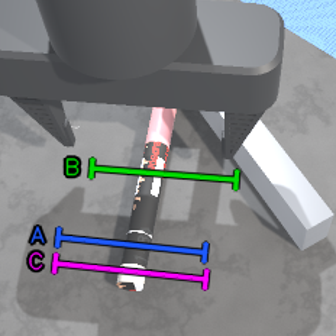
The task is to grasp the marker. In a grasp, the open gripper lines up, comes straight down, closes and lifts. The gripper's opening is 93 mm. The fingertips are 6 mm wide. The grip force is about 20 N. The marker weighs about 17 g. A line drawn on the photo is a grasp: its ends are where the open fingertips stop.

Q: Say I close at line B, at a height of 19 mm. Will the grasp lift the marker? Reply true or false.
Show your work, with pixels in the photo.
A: Open fingertips: [91, 168] and [236, 179]
Way in: clear.
Between the pads: nothing. They close 3 mm short of it.
Answer: false
